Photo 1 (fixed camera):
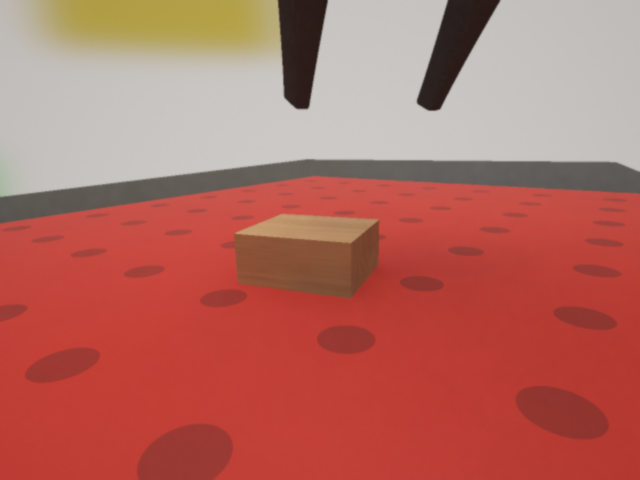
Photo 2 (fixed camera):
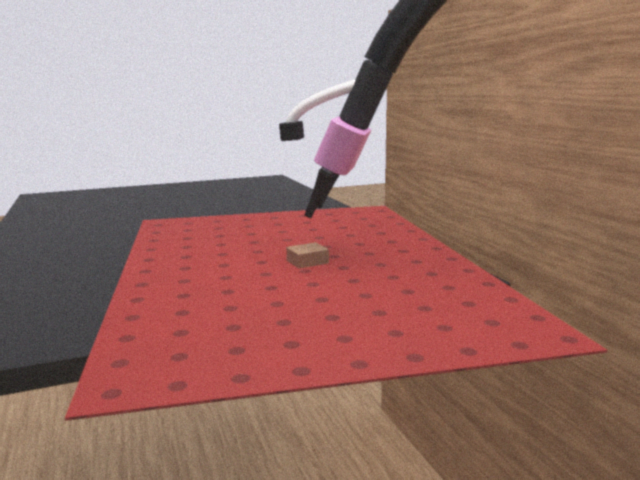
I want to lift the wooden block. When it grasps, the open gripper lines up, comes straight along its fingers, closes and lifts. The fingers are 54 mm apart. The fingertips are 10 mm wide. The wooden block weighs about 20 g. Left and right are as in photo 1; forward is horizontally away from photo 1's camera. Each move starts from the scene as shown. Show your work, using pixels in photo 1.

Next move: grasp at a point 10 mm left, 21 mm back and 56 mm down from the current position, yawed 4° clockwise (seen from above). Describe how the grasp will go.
Open fingertips: (274, 275) and (405, 252)
Their height above the table: 8 mm
Way in: clear.
The fingers overlap it by 15 mm from their tips.
They meet a corner or a slope.
That's too steep for friction to hold.
Answer: It slips out as the fingers close.

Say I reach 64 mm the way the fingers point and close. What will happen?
Open fingertips: (280, 247) and (379, 231)
Their height above the table: 5 mm
Way in: a finger hits the wooden block at (281, 222).
Answer: A finger hits the wooden block on the way in.

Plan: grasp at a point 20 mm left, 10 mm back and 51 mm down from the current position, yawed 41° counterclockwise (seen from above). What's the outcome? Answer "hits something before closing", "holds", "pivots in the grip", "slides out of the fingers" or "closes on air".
Open fingertips: (289, 265) and (339, 229)
Their height above the table: 12 mm
Way in: clear.
The fingers overlap it by 10 mm from their tips.
Width at the pads: 38 mm
Once gripped, the pads press on it head-on.
Weight: about 20 g
Center of mass: (311, 250)
The pads can hold that.
Answer: holds
